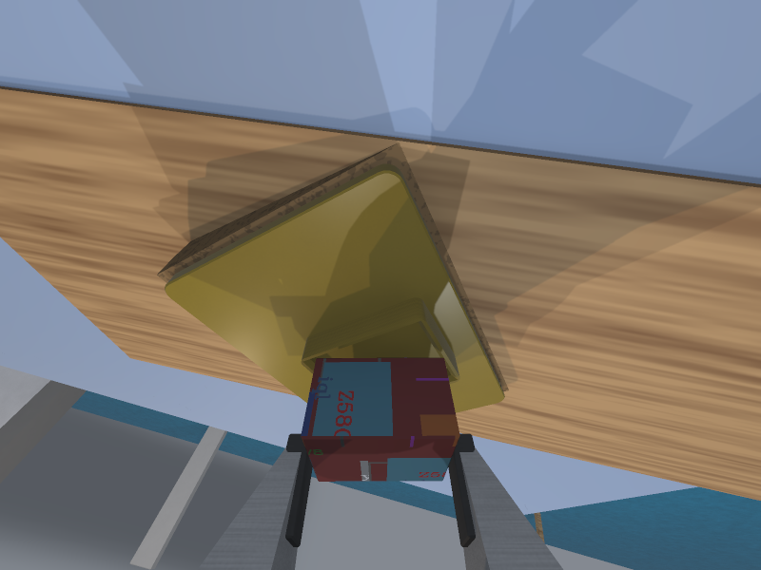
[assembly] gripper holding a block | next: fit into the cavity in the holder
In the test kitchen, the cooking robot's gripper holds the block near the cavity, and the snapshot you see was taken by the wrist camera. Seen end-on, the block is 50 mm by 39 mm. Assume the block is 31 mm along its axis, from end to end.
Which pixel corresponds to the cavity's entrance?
(382, 371)
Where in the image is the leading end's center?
(380, 384)
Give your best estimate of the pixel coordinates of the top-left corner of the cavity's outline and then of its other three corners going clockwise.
(309, 362), (418, 325), (452, 378), (356, 405)
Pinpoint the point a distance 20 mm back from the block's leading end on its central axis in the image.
(380, 431)
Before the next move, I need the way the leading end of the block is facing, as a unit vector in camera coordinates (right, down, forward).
[0.00, -0.64, 0.77]
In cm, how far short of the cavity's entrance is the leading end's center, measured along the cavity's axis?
0.64 cm
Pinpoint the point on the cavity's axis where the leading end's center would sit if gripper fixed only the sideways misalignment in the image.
(382, 383)
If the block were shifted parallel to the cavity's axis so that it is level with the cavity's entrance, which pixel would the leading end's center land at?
(380, 371)
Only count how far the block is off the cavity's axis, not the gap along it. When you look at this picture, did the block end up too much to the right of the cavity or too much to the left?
left
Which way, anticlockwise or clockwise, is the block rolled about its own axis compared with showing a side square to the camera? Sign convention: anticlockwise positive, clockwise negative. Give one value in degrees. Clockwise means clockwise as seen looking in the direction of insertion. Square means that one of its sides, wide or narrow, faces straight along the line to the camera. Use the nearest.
0
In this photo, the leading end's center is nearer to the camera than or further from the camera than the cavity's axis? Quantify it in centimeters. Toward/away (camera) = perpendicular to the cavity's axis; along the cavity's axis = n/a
Further, 0.06 cm
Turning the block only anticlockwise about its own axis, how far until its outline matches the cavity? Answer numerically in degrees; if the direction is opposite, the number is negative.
27
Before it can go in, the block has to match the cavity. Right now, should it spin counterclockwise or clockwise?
counterclockwise
